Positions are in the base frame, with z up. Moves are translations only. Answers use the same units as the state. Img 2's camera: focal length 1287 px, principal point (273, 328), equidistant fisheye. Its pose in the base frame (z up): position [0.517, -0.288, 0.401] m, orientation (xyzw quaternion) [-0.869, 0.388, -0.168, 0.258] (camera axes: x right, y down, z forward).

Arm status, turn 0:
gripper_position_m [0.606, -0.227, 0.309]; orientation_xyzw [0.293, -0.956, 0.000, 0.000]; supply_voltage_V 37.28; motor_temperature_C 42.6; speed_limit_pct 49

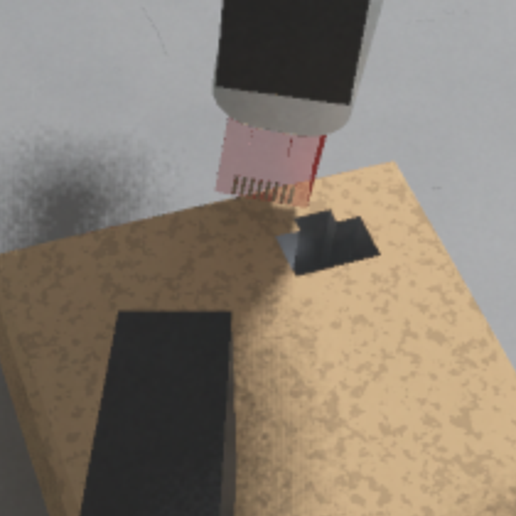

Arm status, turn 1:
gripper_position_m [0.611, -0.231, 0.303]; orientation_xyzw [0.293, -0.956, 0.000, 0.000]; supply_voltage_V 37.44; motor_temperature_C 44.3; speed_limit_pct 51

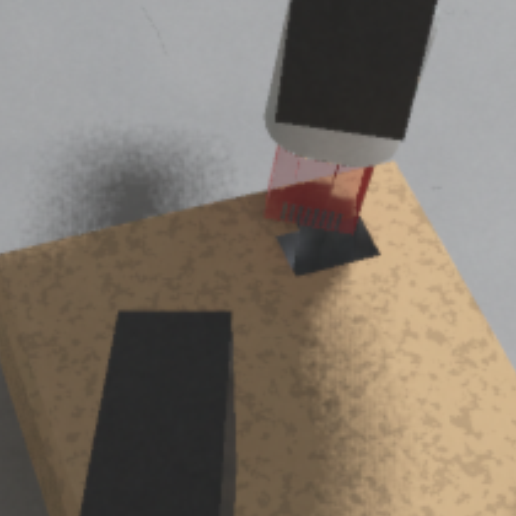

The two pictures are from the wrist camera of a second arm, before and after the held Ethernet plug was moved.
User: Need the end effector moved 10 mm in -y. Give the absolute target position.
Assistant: [0.611, -0.241, 0.303]
